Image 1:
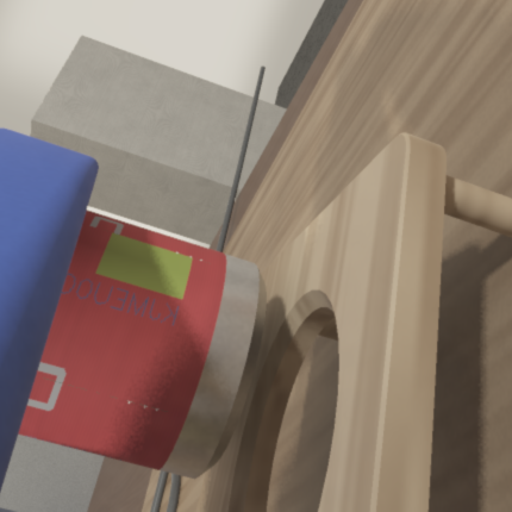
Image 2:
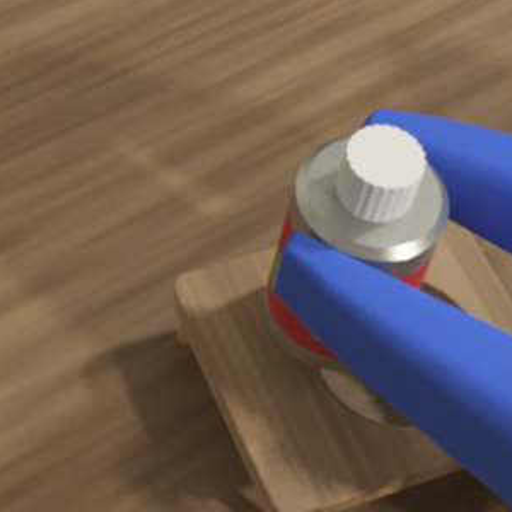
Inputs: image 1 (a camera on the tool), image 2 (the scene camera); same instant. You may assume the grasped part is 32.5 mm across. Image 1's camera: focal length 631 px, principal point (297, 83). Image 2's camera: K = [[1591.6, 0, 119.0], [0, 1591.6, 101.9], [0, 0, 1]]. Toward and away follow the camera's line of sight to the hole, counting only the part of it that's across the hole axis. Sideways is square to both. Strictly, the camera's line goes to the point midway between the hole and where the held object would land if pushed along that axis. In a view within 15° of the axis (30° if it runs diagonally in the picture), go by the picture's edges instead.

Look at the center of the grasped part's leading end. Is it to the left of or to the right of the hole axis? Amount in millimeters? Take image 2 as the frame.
left, 17.0 mm
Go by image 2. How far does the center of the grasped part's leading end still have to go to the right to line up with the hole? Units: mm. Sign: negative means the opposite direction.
+17.0
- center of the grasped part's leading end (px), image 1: (234, 366)
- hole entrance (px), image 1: (276, 444)
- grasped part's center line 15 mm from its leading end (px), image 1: (145, 340)
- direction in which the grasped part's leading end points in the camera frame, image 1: [0.93, 0.34, 0.16]
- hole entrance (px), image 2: (396, 349)
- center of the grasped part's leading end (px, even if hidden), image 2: (331, 314)
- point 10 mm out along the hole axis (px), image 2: (406, 327)
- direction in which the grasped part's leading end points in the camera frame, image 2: [-0.08, 0.62, 0.78]
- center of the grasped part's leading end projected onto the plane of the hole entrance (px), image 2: (327, 326)
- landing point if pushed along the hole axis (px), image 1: (266, 375)
